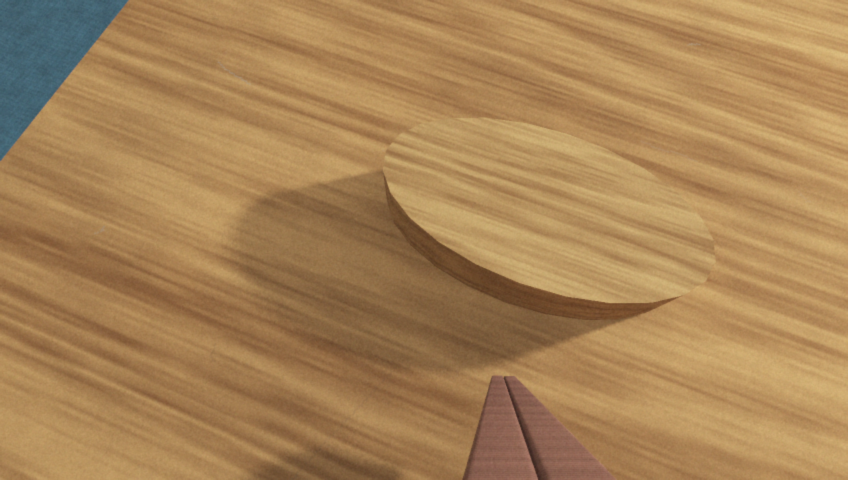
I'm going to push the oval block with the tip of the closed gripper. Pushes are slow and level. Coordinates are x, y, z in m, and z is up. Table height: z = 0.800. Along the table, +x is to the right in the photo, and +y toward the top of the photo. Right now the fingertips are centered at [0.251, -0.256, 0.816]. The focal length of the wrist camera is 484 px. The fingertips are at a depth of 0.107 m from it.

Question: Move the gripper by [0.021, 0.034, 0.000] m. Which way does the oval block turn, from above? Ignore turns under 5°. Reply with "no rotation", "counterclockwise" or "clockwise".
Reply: counterclockwise

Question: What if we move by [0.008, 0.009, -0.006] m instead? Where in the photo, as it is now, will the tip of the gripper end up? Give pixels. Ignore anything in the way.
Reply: [527, 363]
